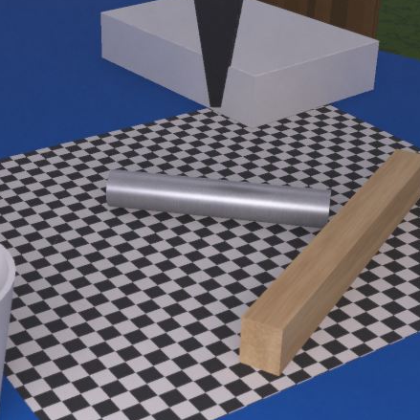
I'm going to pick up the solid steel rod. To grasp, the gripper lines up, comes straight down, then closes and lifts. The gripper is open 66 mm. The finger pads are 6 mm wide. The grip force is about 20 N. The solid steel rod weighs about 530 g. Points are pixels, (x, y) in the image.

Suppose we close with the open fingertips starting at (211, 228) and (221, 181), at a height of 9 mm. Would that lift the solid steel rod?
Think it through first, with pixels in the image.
Way in: clear.
The fingers overlap it by 16 mm from their tips.
Width at the pads: 24 mm
Once gripped, the pads press on it head-on.
Weight: about 530 g
Center of mass: (217, 198), 0 mm horizontally from the middle of where it's gripped
The pads can hold that.
Answer: Yes.
